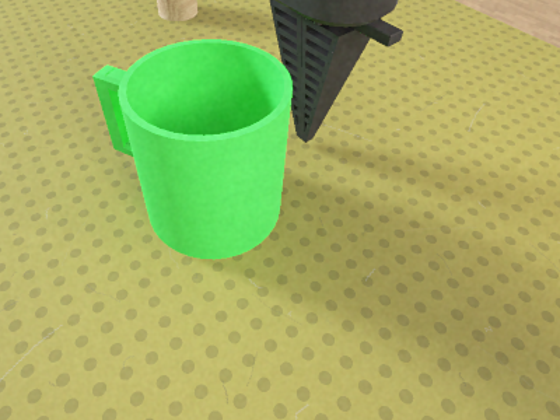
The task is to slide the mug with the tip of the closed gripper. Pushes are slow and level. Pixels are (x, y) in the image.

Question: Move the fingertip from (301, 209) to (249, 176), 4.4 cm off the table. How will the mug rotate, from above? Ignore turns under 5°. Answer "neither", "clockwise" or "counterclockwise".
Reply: neither
